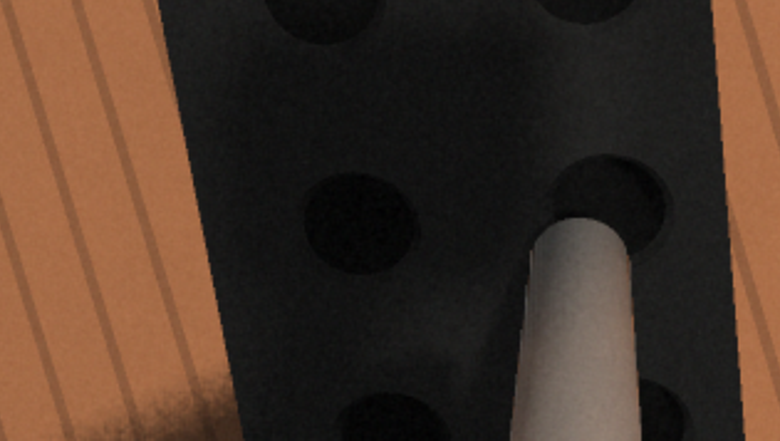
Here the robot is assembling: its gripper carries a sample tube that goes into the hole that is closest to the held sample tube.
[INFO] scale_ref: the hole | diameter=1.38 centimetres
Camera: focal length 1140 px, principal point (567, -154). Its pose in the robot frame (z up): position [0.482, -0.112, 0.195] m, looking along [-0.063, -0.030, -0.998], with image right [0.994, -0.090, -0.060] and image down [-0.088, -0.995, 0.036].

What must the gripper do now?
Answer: Tilt the sample tube's back end 6 degrees further from the camera, pivoting on its leading end. Shift the sample tube 3 mm to the right and 4 mm nearer to the camera. Then guide it straight in.
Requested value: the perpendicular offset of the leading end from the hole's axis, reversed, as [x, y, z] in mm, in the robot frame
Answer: [3.8, 3.1, 0.6]
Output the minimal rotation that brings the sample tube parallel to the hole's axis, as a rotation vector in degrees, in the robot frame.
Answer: [6, -2, 0]
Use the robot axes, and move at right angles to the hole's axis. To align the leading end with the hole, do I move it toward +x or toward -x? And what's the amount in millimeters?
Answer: +x, 4 mm
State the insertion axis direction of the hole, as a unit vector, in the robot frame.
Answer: [0.00, 0.20, -0.98]
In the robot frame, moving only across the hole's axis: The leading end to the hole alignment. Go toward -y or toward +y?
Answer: +y
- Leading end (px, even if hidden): (579, 261)
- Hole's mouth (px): (609, 213)
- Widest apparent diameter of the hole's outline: 114 px
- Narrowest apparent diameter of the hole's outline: 101 px
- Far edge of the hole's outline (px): (607, 263)
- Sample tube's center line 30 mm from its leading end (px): (576, 421)
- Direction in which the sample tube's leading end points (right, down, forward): [0.02, -0.13, 0.99]
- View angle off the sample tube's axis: 27 degrees
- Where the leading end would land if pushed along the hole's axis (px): (580, 238)
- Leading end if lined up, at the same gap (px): (608, 235)
